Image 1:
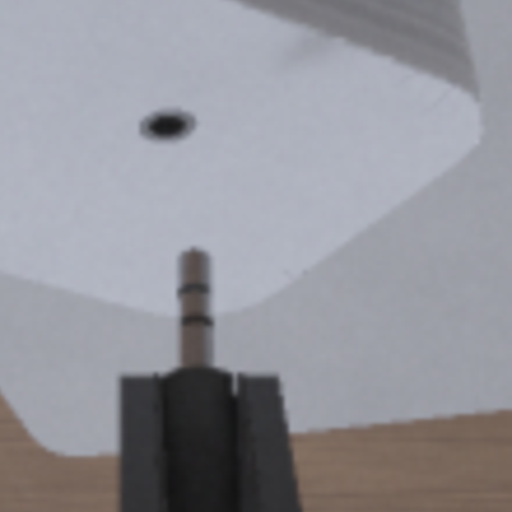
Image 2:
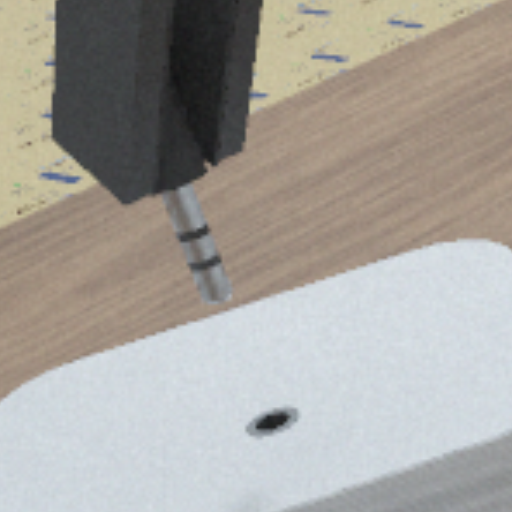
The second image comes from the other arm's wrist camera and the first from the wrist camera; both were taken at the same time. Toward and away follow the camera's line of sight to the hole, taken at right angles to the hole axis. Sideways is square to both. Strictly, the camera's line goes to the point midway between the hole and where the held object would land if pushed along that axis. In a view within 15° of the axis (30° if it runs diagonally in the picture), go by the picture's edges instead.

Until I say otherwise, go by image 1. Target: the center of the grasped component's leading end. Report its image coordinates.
(194, 252)
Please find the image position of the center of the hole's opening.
(167, 126)
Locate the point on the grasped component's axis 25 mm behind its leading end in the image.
(200, 488)
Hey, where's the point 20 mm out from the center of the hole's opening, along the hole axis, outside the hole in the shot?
(183, 286)
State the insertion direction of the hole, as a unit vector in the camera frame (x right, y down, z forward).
[-0.06, -0.79, 0.61]
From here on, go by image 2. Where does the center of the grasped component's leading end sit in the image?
(219, 300)
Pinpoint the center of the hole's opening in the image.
(272, 422)
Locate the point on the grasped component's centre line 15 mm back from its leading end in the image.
(169, 172)
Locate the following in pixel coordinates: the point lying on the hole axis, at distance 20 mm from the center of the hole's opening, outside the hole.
(210, 268)
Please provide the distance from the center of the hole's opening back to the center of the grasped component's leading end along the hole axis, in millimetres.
17.0 mm
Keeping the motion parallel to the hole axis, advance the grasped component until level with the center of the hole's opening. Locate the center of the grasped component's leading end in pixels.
(272, 430)
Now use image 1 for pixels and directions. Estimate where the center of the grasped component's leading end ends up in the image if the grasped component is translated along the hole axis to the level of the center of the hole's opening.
(180, 117)
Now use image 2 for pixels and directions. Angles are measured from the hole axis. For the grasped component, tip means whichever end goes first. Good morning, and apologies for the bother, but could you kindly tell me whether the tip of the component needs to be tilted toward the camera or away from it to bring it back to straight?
Away
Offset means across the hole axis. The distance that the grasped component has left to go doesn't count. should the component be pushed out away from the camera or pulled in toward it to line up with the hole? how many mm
pushed out away from the camera, 2.0 mm
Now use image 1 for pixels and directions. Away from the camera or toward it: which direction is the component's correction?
Away from the camera.
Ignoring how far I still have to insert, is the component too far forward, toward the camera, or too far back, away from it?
It's too far forward.
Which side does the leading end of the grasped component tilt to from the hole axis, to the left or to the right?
right
